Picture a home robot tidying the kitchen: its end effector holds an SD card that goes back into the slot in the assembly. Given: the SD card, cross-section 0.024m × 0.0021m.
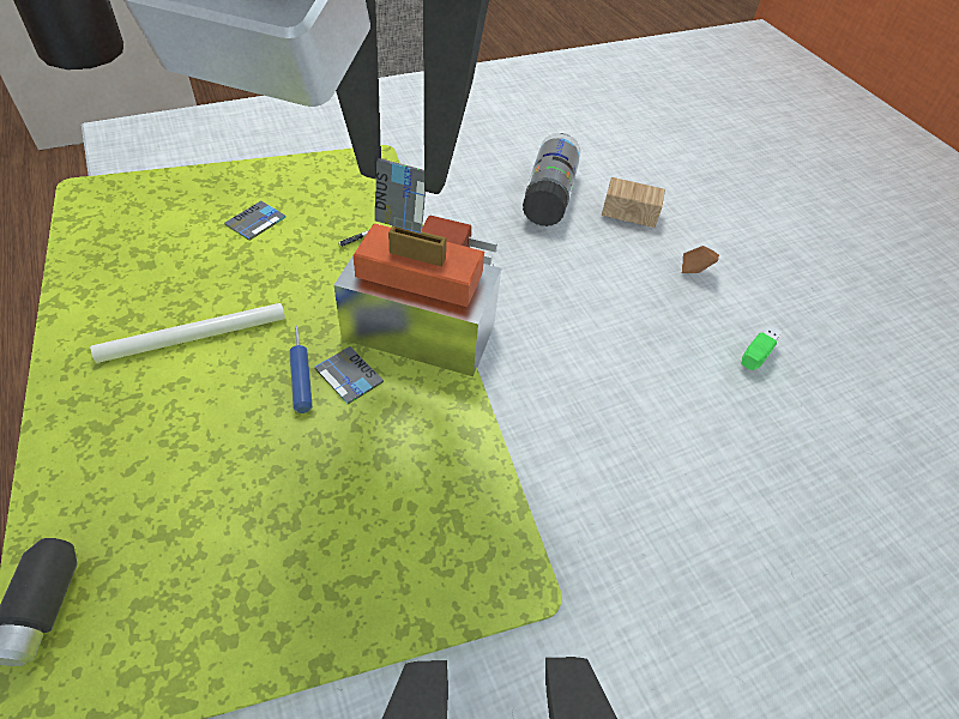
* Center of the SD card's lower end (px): (398, 226)
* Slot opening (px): (417, 234)
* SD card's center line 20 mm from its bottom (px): (400, 188)
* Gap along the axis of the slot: 9.5 mm
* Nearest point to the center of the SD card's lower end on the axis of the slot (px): (417, 219)
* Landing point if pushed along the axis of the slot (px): (398, 241)

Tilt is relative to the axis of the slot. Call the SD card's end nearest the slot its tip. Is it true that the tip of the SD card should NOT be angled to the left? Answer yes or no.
yes

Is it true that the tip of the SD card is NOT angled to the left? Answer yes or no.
no

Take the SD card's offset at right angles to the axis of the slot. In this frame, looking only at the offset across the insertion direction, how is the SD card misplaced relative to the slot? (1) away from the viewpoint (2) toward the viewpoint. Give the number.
2

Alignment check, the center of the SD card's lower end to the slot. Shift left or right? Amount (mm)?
Right, 9.6 mm

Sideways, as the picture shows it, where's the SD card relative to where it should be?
Too far left

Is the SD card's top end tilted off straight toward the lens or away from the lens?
Away from the lens, 9 degrees.

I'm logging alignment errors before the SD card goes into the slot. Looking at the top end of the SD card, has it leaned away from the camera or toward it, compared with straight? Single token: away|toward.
away
